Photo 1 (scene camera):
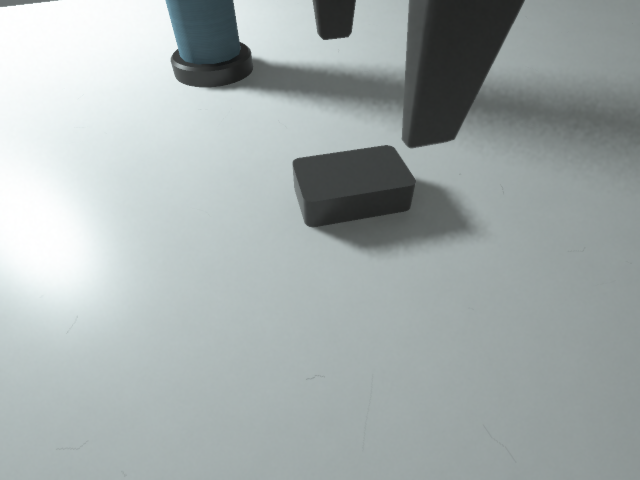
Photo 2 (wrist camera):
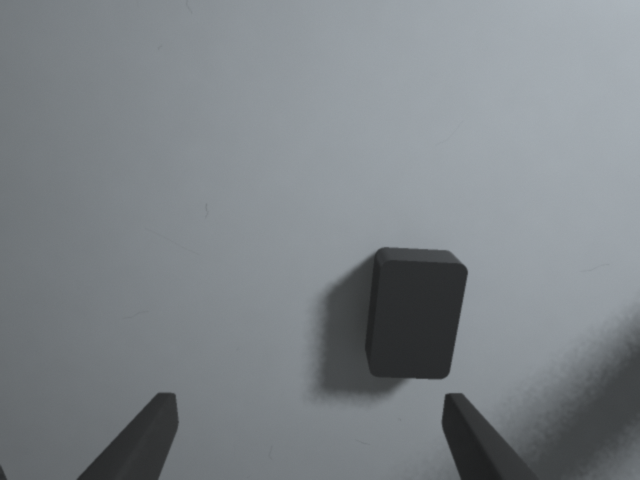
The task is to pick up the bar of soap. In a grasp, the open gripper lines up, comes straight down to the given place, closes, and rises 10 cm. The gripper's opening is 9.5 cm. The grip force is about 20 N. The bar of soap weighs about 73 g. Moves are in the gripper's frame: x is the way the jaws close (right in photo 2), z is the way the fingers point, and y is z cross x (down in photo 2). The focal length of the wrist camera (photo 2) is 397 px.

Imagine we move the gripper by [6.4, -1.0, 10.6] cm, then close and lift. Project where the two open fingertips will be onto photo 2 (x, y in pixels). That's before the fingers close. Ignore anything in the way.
[339, 271] and [495, 272]

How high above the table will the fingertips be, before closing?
1.1 cm

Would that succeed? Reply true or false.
true
